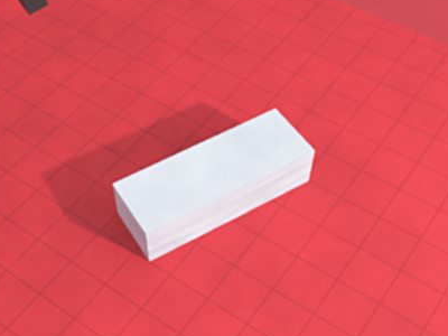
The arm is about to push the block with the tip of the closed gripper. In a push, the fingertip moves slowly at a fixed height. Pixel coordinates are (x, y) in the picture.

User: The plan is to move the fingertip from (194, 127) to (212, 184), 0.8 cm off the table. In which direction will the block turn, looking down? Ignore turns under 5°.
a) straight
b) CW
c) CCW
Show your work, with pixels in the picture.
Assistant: In the picture, it goes mostly down.
The center of mass is at (214, 182). Projected to the push's height, it's at (214, 189).
The push's line passes through the center of mass.
Pushing down, through the center of mass, slides it with almost no turn.
Answer: a
